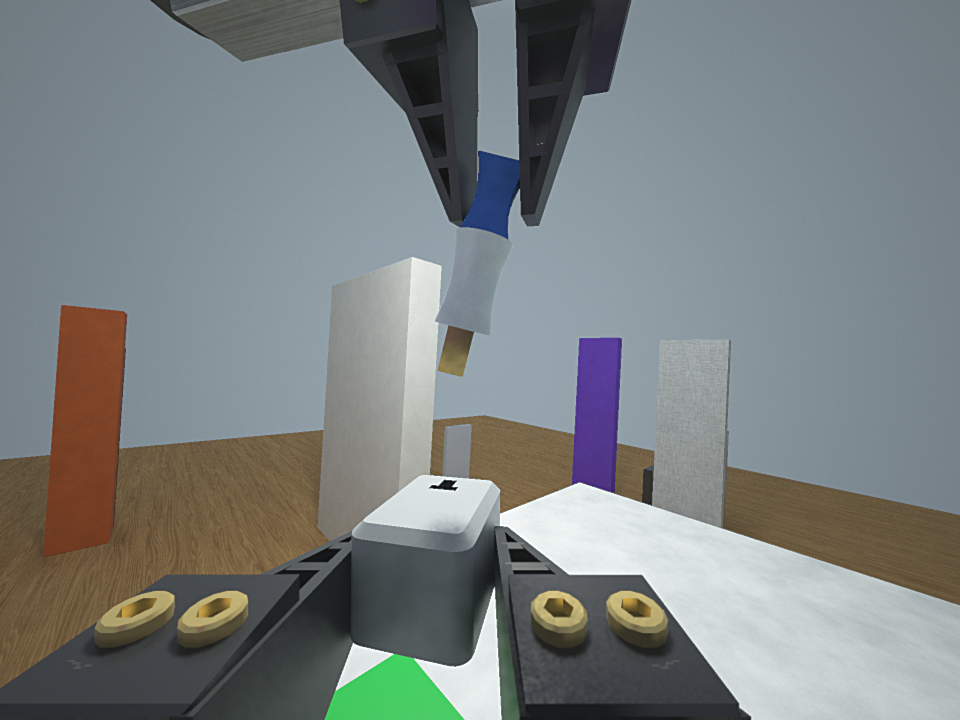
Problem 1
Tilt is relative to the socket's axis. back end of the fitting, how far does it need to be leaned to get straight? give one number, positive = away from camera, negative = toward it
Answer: +7°

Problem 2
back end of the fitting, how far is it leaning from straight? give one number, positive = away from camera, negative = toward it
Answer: -7°

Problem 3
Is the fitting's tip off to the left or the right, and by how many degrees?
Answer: The left, 13°

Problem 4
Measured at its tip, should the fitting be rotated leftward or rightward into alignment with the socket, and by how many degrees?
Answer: Rightward, 13°

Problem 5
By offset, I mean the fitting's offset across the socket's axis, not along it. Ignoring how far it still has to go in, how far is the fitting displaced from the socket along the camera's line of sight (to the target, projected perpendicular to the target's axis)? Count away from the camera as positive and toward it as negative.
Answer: -3.8 mm

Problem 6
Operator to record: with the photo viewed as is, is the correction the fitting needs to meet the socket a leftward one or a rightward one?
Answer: Leftward

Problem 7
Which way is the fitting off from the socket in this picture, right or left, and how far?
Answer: Right, 1.0 mm
